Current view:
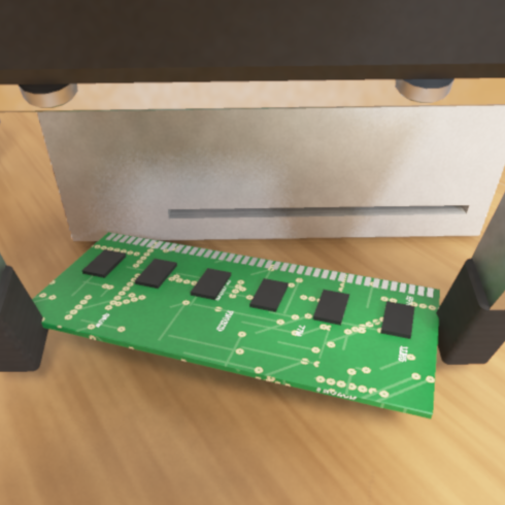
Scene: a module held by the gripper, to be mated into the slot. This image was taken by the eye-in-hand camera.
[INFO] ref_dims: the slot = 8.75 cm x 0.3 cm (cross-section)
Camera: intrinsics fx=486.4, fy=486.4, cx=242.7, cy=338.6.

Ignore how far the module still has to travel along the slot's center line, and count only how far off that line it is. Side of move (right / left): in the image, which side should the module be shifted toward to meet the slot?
Right
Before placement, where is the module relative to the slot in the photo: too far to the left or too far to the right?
It's too far to the left.
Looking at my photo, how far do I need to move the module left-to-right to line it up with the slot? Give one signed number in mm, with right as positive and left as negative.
+17.6 mm
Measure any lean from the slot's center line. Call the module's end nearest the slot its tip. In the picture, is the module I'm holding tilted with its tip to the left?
No
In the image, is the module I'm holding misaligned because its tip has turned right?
Yes
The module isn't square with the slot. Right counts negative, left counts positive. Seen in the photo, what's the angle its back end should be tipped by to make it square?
-19°
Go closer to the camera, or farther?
Farther.
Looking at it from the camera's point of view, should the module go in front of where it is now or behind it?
behind
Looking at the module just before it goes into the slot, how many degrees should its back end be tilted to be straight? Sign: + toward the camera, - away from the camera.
-6°
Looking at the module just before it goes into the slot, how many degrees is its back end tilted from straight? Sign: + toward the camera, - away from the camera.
+6°
